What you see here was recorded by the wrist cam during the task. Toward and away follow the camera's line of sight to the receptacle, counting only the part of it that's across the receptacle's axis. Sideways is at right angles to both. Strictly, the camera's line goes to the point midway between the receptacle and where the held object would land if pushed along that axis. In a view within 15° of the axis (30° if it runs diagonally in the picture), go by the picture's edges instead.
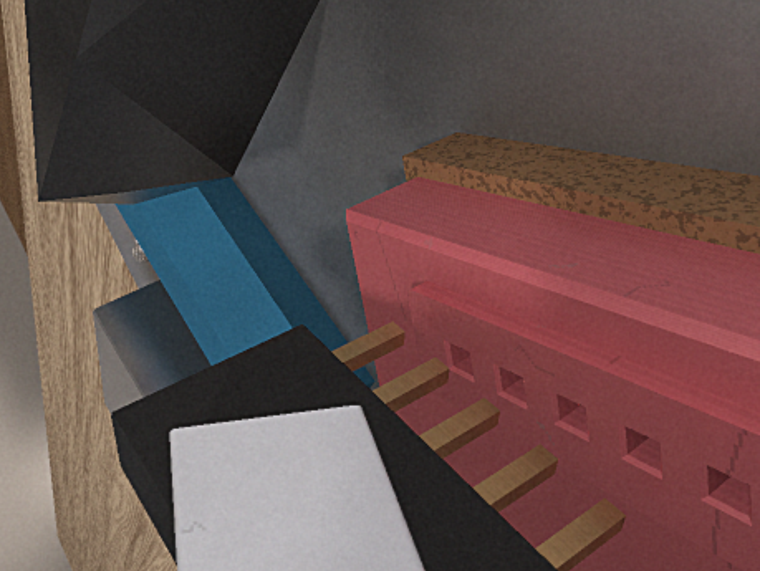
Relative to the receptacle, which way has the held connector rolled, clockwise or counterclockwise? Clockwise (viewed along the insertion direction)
Clockwise
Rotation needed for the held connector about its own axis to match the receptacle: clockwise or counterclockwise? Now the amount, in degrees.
Counterclockwise, 16°
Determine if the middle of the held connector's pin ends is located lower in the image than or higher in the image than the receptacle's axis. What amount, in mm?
Higher, 4.8 mm
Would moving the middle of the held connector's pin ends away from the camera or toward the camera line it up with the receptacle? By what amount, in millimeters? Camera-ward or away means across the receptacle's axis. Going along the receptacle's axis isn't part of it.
Toward, 7.6 mm
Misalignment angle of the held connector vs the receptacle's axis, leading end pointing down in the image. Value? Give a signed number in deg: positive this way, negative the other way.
2
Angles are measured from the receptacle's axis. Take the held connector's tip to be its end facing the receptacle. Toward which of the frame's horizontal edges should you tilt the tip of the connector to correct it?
Toward the top edge
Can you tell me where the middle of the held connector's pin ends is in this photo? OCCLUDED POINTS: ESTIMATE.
(490, 411)
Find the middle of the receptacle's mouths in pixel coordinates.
(569, 415)
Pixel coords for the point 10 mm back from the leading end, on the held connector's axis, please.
(426, 449)
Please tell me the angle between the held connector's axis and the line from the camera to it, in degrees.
56°
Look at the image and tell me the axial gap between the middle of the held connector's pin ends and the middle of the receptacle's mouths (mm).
2.8 mm
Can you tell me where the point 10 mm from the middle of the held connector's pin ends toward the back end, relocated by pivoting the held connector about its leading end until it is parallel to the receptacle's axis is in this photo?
(427, 453)
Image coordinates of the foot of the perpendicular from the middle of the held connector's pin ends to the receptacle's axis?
(552, 428)
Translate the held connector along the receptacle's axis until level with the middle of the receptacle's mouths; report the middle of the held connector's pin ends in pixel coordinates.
(507, 400)
